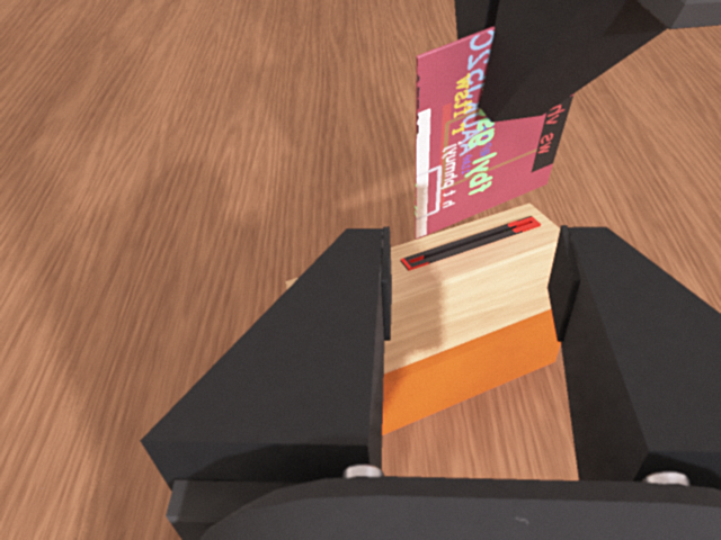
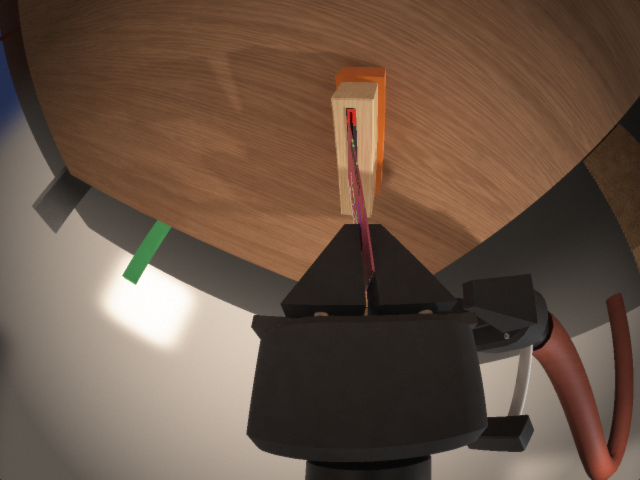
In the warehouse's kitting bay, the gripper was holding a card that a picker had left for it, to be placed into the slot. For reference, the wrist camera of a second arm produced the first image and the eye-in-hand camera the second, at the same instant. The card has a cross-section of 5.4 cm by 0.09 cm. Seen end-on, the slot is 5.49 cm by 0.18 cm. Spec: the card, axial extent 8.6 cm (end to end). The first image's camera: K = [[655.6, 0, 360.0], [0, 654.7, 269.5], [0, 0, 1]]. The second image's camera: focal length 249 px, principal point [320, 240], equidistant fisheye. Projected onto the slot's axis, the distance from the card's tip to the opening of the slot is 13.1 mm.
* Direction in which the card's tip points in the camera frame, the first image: [0.07, 0.48, 0.87]
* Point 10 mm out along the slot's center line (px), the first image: [475, 219]
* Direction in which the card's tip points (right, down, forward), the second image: [-0.04, -0.90, 0.44]
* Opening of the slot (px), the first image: [472, 240]
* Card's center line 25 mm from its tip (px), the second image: [353, 185]
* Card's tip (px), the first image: [482, 210]
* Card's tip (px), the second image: [348, 155]
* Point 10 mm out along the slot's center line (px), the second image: [350, 155]
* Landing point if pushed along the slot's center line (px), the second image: [352, 145]
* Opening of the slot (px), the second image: [352, 148]

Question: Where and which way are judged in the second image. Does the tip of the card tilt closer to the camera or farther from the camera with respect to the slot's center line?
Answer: Closer
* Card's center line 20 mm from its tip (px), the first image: [487, 177]
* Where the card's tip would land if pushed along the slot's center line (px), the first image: [477, 238]

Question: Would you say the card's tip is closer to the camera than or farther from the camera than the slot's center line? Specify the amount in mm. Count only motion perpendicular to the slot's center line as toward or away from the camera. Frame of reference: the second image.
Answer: 2 mm closer

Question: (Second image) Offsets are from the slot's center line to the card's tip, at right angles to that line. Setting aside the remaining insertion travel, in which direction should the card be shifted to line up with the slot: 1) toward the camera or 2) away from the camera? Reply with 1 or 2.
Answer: 2

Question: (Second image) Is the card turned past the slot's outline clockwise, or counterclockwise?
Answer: clockwise

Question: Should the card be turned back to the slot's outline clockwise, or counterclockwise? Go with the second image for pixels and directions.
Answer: counterclockwise

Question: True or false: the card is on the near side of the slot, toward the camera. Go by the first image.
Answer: False

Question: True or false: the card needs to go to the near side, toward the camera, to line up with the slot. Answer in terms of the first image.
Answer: True
